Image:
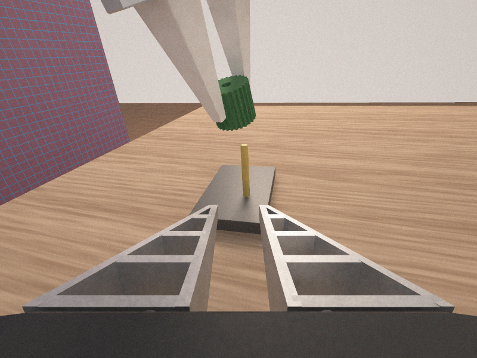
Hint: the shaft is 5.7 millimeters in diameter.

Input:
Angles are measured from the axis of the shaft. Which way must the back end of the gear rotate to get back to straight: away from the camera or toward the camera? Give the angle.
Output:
Away from the camera, 14.3°
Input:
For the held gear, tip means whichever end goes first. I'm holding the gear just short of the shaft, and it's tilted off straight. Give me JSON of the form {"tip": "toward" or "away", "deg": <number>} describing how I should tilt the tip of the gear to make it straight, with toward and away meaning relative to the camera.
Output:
{"tip": "toward", "deg": 14.3}
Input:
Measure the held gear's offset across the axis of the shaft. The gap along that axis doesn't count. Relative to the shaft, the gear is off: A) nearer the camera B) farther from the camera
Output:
A
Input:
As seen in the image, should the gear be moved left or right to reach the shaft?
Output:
Right
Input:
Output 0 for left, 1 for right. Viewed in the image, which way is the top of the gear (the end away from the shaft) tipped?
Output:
0
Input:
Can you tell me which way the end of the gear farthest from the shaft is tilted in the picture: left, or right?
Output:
Left
